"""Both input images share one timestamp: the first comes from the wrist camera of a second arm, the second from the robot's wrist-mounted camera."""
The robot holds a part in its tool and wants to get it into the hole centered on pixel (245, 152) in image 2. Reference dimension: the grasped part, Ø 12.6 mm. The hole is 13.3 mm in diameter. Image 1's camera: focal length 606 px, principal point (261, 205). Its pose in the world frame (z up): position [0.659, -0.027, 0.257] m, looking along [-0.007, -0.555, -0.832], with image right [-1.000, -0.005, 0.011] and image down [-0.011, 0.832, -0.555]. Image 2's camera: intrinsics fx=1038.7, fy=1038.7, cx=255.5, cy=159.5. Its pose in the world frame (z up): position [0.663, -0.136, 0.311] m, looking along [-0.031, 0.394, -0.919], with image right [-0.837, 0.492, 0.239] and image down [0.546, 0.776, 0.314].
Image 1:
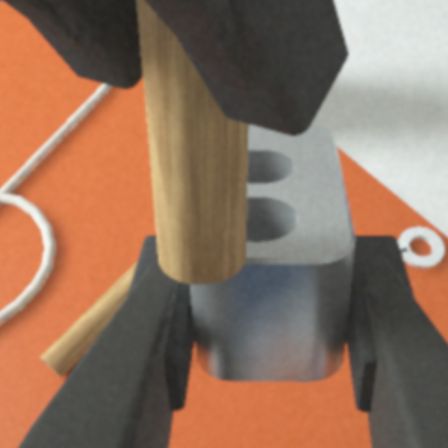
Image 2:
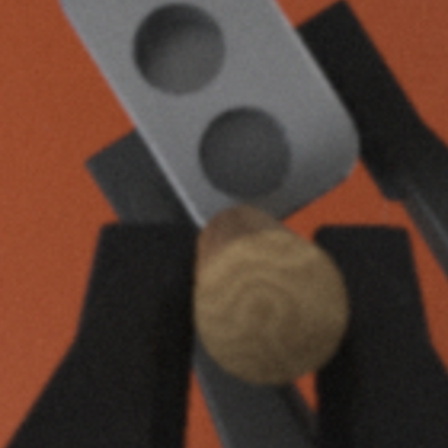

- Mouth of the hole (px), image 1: (257, 218)
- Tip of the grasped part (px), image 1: (202, 255)
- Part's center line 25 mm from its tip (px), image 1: (197, 95)
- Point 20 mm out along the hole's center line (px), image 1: (255, 101)
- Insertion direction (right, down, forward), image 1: [0.01, 0.85, 0.53]
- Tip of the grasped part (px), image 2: (242, 249)
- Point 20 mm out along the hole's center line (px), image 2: (243, 148)
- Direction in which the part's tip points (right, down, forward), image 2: [-0.05, 0.01, 1.00]
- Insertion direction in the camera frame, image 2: [0.00, 0.02, 1.00]
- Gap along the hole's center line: 1 mm
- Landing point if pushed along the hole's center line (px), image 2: (242, 249)
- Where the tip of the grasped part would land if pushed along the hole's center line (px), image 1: (203, 261)
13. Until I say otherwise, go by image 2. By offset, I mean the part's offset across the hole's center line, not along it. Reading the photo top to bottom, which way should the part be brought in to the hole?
Toward the top
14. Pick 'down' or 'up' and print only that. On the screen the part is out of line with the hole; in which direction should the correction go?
up
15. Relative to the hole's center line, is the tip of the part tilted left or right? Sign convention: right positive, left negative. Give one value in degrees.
-3
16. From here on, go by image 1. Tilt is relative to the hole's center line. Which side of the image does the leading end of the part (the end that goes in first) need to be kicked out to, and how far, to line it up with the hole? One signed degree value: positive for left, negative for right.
-2°
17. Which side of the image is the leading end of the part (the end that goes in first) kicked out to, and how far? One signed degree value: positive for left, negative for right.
2°
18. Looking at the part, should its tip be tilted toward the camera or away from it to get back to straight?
toward
